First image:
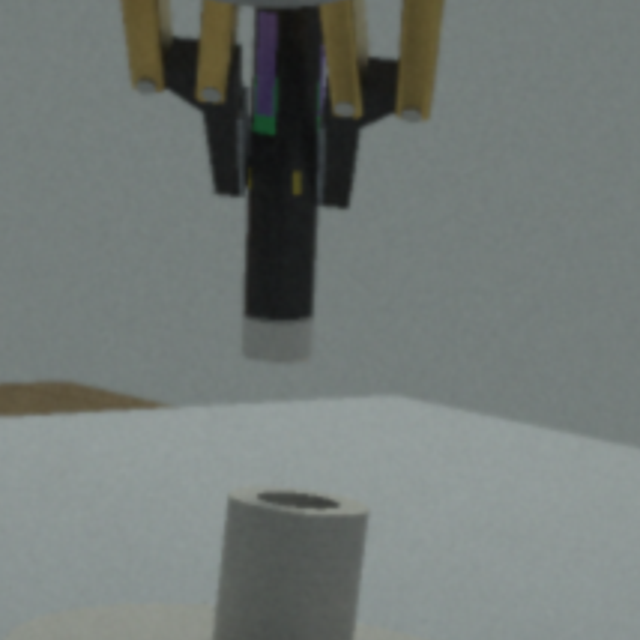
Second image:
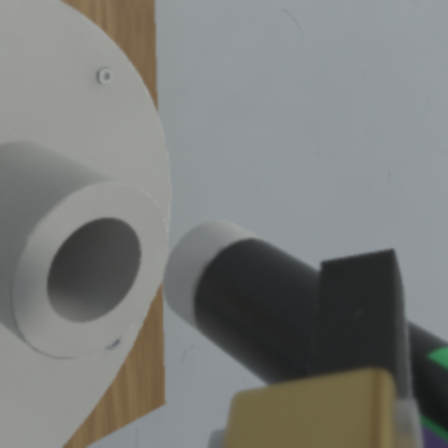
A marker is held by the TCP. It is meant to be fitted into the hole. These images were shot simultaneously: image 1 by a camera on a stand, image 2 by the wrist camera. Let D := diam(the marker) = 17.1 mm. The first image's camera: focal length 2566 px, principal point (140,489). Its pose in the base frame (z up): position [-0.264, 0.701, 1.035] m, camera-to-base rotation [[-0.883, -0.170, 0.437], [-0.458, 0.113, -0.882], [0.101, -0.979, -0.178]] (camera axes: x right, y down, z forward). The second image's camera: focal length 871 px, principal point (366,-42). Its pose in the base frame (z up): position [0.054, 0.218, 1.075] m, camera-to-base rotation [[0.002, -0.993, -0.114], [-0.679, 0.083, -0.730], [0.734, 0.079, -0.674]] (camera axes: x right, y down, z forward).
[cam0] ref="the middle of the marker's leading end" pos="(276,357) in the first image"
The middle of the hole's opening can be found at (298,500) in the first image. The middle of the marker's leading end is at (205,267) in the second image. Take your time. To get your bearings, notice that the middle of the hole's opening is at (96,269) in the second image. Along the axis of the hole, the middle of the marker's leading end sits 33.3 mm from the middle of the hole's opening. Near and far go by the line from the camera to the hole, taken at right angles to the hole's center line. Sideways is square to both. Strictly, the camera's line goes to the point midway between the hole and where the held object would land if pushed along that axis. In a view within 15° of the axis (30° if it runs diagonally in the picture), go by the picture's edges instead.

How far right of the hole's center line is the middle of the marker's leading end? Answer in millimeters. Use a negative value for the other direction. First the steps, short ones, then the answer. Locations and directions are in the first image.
Leading end at (276,357), hole at (298,500)
Gap along the axis ≈ 33.3 mm
Pushed straight in, it lands at (261,491)
Its miss has a component of 38.0 px left
Scale that way ≈ 4.11 px/mm
Offset = 38.0 / 4.11 = 9.2 mm
=> -9.2
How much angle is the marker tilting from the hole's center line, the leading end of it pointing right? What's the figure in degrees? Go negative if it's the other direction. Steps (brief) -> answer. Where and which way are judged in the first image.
Leading end at (276,357)
50 mm back along its center line: (285,152)
If it were straight, that would be at (299,151)
The difference has a component of 14.0 px left
At about 4.2 px/mm, that's 14.0 / 4.2 = 3.3 mm
Its tail end leans asin(3.3 / 50) = 4° that way, so its leading end points right
=> +4
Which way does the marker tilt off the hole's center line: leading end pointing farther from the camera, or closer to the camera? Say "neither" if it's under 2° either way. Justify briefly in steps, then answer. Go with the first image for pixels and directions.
If it were straight, the marker would be seen about 83° from end-on
It's seen about 77° from end-on
Its tail end leans 83 - 77 = 6° closer to the camera, so its leading end points farther from the camera
=> Farther
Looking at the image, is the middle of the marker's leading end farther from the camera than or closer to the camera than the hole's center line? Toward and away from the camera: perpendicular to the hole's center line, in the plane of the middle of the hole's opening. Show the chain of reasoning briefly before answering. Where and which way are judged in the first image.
The first image: leading end at (276,357), hole at (298,500)
The second image: leading end at (205,267), hole at (96,269)
Let g be the gap along the axis, d the offset away from the first image's camera, and s the offset to the right in the first image
s ≈ -9.2 mm
In the first image it looks 33.8 mm out along the axis: 0.98 g + 0.18 d = 33.8
In the second image it looks -9.1 mm across the axis (down is positive): -0.92 d + 0.39 s = -9.1
Solving: g = 33.4 mm, d = 6.0 mm
=> Farther
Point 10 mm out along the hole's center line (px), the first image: (303,459)
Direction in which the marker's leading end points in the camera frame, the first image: [-0.03, 0.96, 0.27]
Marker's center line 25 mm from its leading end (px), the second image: (290,323)
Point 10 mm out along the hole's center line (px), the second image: (123,286)
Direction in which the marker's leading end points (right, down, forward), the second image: [-0.65, -0.07, 0.76]
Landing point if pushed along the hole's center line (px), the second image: (102,214)
